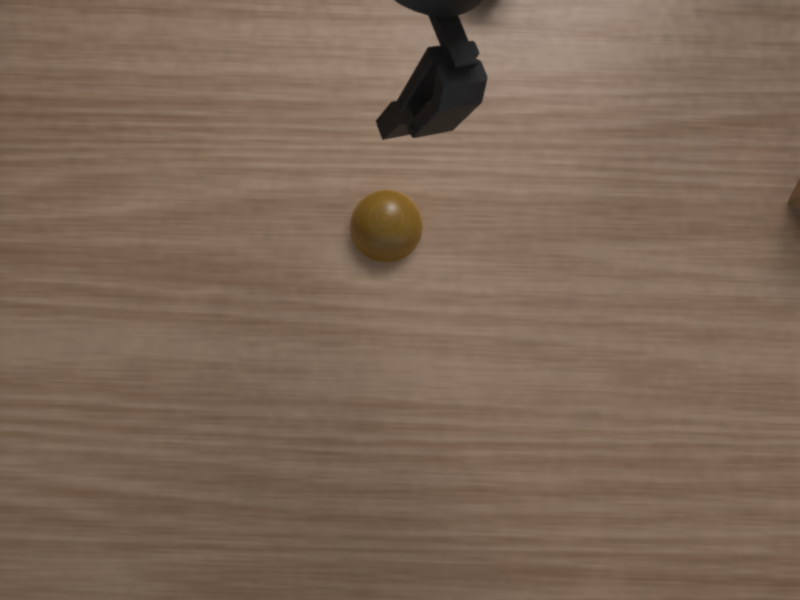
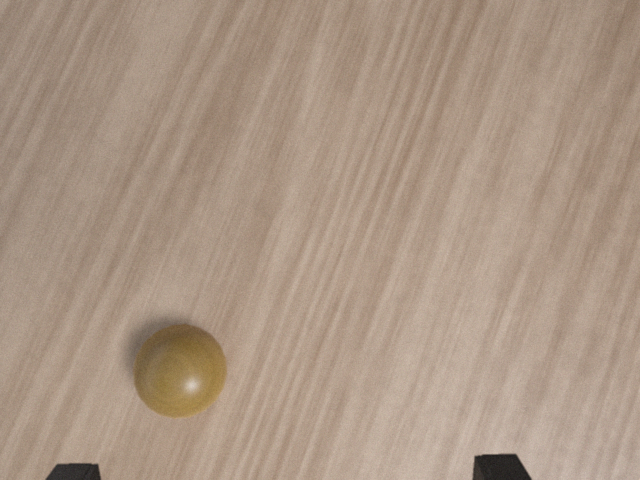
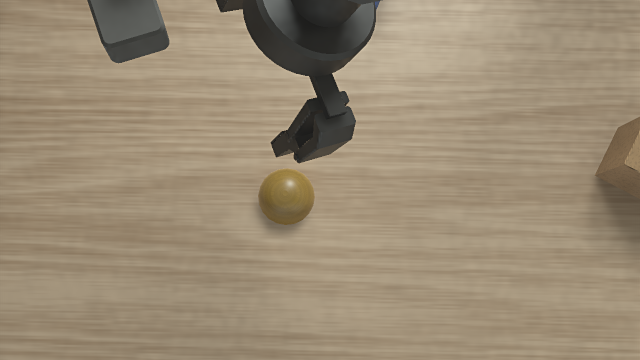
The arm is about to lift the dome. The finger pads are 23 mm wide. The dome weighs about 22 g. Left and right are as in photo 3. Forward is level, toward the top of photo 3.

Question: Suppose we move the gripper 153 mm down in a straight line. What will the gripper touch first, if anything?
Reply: The dome
